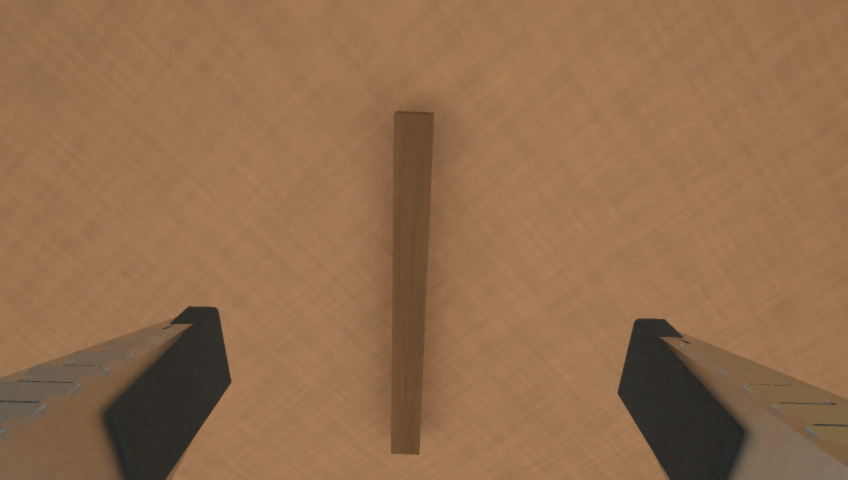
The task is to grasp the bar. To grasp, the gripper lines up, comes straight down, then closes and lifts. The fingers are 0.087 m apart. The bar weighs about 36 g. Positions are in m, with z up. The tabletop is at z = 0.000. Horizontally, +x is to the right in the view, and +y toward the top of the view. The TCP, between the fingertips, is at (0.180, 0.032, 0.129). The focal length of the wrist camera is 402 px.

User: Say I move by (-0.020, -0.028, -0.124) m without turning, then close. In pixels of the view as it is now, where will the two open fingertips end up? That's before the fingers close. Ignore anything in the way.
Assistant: (308, 249) and (471, 254)

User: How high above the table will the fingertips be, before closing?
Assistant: 0.004 m

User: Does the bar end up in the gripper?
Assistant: Yes.

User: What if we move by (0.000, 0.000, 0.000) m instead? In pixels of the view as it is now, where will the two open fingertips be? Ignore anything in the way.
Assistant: (225, 344) and (624, 355)

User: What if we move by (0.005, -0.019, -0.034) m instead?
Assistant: (303, 331) and (580, 338)

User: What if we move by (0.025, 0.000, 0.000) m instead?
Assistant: (338, 347) and (738, 358)

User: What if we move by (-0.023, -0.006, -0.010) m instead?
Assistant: (158, 343) and (509, 353)
